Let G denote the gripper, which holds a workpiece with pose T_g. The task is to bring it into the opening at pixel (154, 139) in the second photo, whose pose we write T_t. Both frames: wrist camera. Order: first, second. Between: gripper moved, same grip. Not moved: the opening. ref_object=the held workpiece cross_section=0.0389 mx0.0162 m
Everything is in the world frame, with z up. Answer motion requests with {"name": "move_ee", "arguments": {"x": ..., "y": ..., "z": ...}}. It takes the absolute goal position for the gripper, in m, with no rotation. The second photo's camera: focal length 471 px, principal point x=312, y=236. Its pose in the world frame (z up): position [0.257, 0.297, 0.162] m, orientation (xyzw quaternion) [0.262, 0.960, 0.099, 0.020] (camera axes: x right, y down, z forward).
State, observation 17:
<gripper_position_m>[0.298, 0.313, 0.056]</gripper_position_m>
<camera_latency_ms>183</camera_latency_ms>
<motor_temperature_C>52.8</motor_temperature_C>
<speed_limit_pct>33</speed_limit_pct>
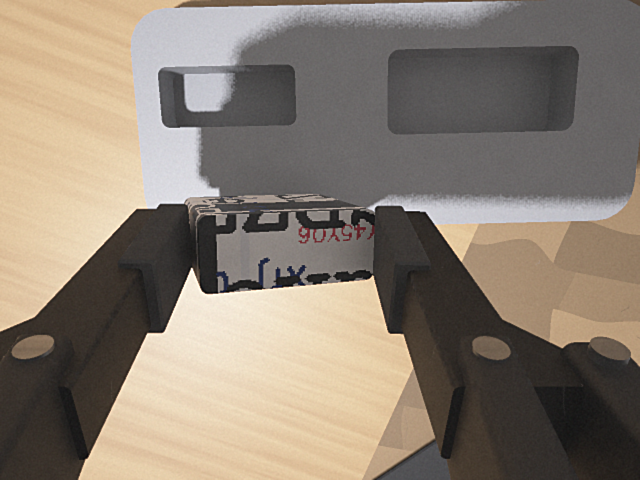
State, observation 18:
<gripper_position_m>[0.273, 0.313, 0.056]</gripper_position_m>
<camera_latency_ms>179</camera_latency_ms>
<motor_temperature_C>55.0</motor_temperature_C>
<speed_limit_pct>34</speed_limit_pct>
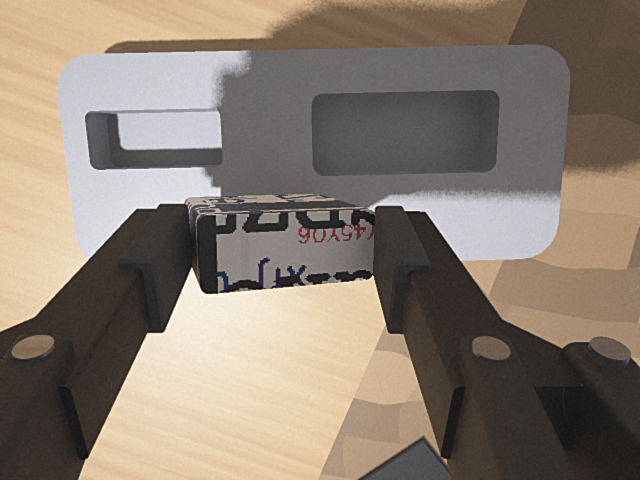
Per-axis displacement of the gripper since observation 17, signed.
[-0.025, 0.000, 0.000]
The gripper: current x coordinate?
0.273
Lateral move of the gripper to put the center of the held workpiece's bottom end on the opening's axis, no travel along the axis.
{"name": "move_ee", "arguments": {"x": 0.289, "y": 0.277, "z": 0.056}}
